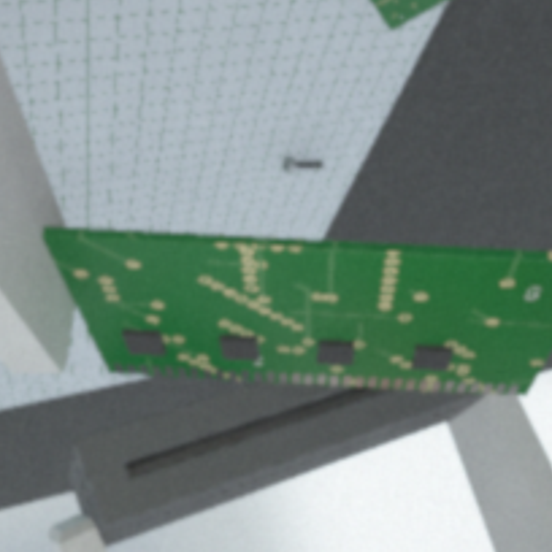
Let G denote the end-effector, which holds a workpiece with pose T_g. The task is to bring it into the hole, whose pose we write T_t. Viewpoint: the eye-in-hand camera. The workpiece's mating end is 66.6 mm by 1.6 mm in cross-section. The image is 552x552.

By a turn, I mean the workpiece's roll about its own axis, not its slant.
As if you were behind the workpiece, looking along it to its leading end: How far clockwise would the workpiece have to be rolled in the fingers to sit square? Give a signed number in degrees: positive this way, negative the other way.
-3
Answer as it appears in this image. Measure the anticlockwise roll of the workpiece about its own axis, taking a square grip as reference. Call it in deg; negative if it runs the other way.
-3
